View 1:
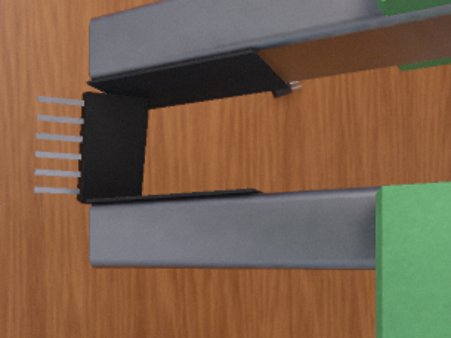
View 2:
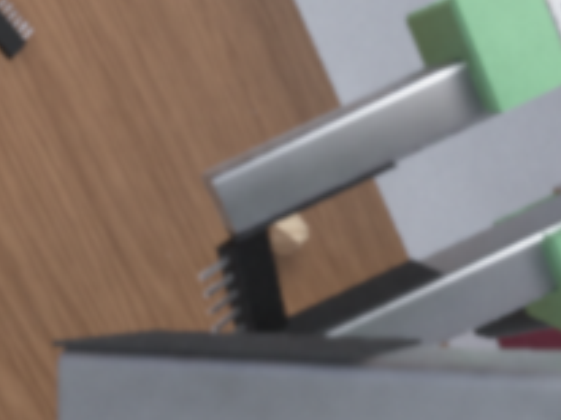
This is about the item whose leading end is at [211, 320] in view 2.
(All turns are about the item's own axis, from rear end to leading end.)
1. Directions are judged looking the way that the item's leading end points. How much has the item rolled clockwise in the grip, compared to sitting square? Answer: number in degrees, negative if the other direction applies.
-14
